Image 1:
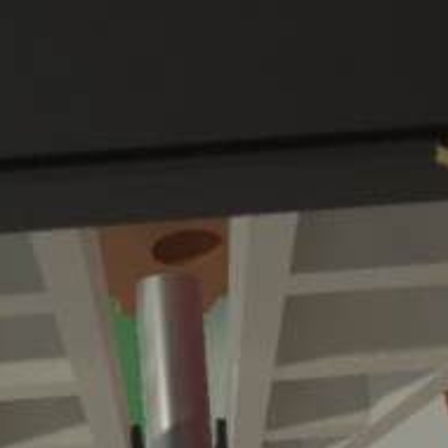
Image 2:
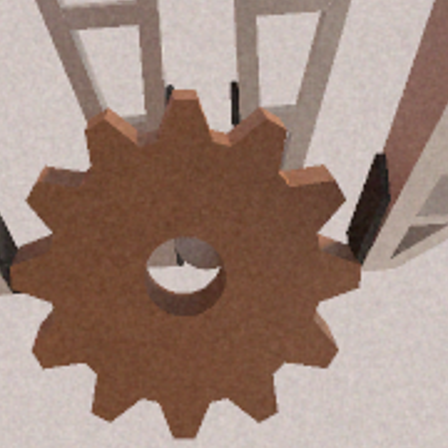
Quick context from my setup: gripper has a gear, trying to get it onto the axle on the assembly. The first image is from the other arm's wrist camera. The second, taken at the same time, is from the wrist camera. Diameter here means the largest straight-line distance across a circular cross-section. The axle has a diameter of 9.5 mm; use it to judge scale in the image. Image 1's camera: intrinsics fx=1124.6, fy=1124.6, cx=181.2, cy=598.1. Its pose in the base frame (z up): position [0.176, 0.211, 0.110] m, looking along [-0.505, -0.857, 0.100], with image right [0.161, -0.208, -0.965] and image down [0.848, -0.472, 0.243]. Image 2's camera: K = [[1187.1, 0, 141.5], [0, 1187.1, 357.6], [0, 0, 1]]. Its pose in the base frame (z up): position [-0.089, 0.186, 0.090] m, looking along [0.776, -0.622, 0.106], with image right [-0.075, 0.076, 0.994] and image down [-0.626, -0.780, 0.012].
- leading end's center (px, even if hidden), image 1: [187, 248]
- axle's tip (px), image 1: [168, 284]
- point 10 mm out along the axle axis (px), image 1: [163, 216]
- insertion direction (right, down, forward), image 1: [0.07, 1.00, -0.05]
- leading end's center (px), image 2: [183, 255]
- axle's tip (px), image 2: [206, 237]
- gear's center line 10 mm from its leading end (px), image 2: [184, 274]
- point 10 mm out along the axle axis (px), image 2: [205, 245]
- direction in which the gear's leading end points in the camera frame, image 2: [0.02, -0.33, 0.95]
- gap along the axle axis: 6 mm
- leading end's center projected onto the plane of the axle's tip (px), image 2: [185, 251]
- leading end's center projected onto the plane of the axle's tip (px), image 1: [190, 287]
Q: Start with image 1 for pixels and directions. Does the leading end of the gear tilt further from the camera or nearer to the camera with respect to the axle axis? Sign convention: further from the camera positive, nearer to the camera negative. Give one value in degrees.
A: -7
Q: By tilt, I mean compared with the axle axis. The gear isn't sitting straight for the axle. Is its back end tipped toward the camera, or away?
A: Away
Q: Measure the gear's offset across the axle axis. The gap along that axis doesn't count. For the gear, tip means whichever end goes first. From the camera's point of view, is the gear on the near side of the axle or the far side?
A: The far side.
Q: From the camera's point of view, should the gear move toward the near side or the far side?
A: Toward the near side.
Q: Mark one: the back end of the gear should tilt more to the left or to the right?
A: right
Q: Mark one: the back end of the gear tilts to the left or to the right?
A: left
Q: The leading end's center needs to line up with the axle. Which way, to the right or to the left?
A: left
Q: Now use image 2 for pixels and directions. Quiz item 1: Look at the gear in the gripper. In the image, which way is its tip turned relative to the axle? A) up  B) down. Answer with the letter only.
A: A
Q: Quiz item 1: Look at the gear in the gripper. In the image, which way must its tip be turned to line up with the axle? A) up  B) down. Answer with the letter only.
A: B
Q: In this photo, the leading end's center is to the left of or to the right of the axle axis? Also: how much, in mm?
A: 3 mm left
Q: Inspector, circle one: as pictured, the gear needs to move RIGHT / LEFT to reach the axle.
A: Right
